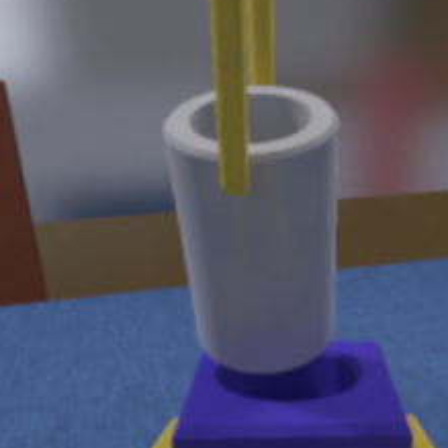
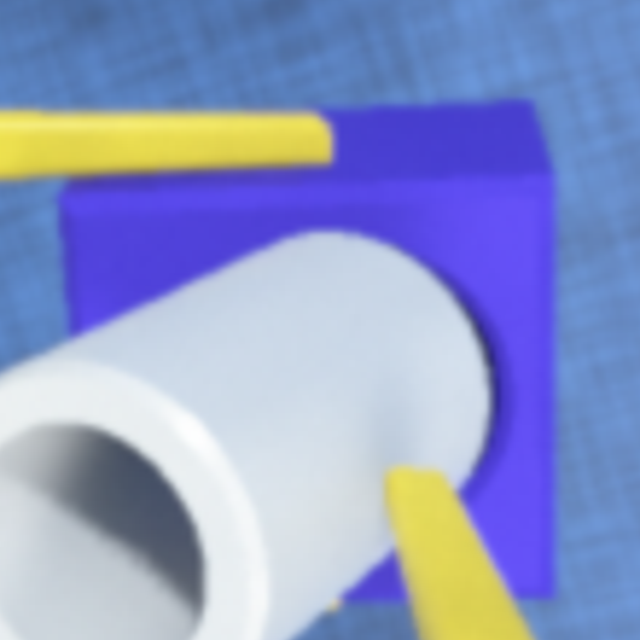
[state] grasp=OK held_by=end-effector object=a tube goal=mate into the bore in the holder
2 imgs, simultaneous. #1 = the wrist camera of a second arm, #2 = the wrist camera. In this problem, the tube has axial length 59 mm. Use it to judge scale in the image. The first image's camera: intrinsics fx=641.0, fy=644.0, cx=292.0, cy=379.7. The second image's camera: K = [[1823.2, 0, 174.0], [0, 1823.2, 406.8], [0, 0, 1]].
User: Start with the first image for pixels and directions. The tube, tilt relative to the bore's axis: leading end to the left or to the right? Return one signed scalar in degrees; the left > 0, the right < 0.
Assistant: -1

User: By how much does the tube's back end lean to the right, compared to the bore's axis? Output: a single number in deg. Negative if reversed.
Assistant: -1

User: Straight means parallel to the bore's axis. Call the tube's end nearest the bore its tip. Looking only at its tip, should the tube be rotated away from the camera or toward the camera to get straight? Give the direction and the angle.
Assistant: Toward the camera, 22°

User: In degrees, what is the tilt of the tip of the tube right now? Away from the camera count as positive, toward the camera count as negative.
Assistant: +22°

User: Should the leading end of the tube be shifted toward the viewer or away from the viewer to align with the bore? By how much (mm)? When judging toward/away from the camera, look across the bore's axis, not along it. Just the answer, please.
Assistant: 0 mm
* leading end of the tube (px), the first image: (266, 326)
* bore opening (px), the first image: (289, 370)
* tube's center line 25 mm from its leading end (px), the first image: (260, 250)
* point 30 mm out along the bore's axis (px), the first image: (287, 268)
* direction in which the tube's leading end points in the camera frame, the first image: [0.03, 0.72, 0.70]
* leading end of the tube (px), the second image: (339, 386)
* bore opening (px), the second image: (346, 401)
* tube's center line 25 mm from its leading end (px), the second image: (246, 447)
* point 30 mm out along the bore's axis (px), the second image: (334, 482)
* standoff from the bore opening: 14 mm
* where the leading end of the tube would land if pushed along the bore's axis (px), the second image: (345, 354)
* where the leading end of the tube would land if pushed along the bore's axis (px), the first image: (267, 370)
